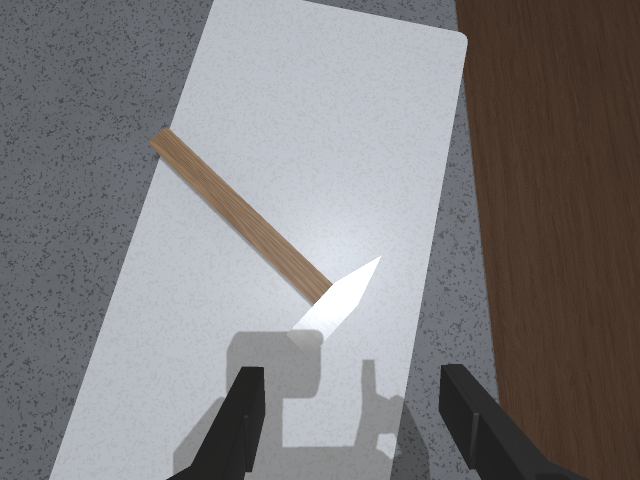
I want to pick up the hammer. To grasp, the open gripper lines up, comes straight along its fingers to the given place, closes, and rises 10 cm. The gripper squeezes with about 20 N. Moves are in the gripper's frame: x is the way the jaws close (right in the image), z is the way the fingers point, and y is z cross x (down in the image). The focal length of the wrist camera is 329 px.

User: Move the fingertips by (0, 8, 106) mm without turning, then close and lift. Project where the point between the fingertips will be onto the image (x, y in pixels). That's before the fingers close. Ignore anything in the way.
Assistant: (334, 299)

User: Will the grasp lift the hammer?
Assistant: No.
